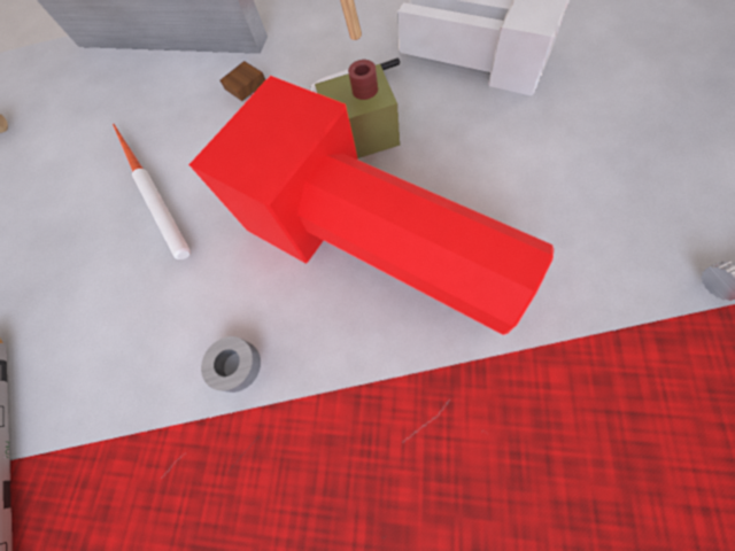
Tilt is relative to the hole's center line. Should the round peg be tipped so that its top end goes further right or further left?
right

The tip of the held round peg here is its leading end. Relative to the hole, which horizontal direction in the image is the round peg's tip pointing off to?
Right
